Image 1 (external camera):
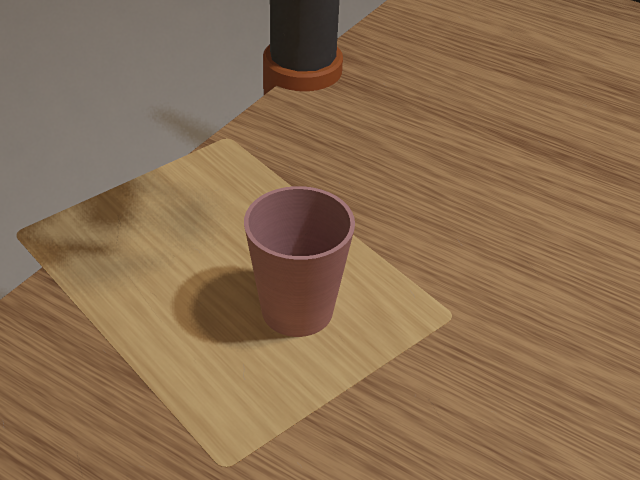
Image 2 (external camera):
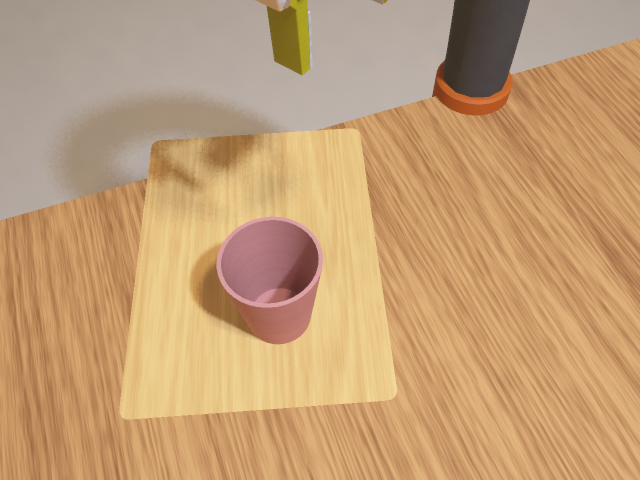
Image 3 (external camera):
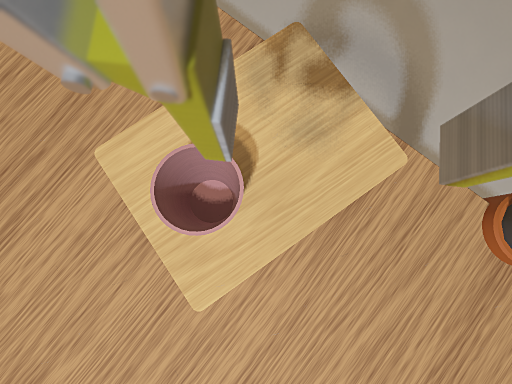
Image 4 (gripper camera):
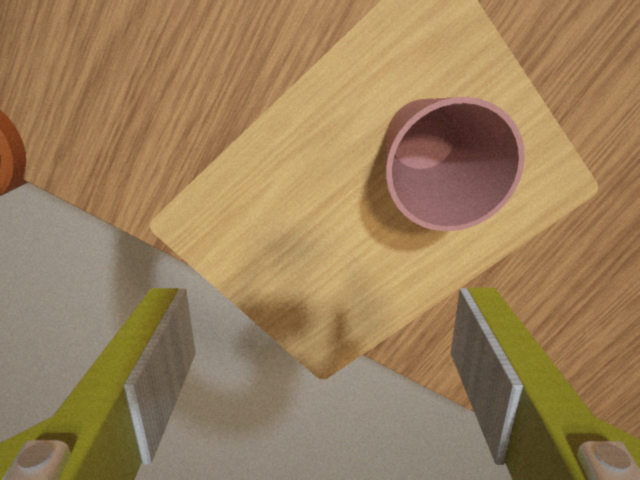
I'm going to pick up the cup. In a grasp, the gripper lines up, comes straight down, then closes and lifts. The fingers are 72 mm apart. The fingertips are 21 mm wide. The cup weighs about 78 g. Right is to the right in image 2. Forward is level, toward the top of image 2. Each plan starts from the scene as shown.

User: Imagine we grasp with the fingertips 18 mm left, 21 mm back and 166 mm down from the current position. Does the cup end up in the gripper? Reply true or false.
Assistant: false

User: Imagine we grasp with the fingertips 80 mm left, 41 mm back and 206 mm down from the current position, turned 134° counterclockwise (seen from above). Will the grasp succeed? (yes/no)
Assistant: no

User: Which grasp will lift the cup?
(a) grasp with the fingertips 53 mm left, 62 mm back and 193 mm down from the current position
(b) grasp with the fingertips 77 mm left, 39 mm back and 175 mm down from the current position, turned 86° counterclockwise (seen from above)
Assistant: (b)
